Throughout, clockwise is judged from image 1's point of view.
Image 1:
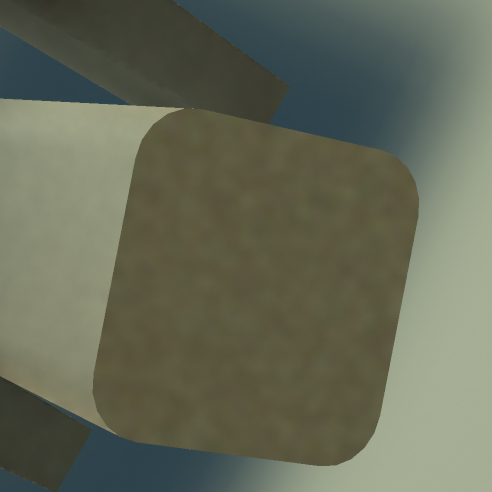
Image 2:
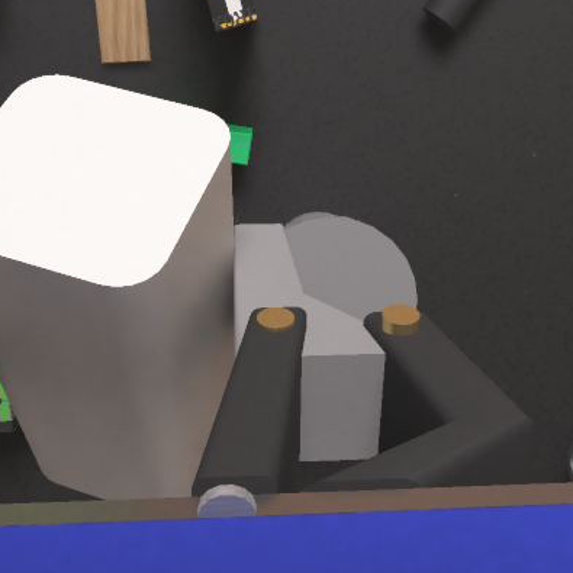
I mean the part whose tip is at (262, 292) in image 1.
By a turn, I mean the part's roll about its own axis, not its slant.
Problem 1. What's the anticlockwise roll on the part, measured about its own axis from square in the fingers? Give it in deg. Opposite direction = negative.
21
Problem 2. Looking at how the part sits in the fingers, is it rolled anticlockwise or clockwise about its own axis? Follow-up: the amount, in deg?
21° anticlockwise
